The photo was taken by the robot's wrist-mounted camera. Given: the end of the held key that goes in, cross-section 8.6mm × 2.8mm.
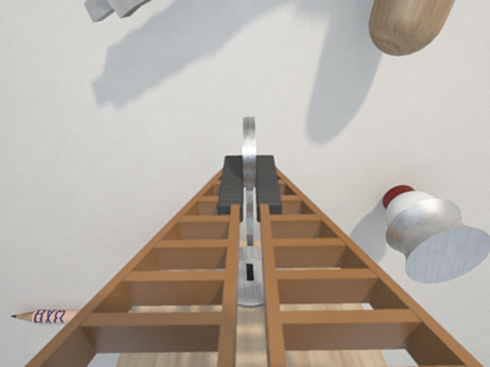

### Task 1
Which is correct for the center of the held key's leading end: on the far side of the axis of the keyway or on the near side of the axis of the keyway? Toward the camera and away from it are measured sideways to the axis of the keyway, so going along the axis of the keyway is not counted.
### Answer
far side
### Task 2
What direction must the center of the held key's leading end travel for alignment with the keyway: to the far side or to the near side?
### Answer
near side
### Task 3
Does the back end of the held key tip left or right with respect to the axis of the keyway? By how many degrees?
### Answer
0 degrees
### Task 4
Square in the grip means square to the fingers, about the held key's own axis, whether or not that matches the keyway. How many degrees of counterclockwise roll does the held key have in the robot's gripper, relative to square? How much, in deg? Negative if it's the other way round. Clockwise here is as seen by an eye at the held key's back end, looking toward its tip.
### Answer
0
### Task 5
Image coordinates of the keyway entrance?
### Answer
(249, 271)
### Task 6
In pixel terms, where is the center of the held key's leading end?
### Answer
(250, 243)
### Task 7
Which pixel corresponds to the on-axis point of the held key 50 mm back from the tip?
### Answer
(249, 134)
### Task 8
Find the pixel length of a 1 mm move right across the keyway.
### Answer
2.3
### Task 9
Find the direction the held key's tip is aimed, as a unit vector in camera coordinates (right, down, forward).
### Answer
[0.01, 0.83, 0.56]
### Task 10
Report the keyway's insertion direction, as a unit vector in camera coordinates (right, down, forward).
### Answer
[0.01, 0.83, 0.56]
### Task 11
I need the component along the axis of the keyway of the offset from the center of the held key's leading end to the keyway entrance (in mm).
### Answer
11.1 mm
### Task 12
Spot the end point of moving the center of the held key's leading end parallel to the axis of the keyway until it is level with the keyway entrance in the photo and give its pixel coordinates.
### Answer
(250, 261)
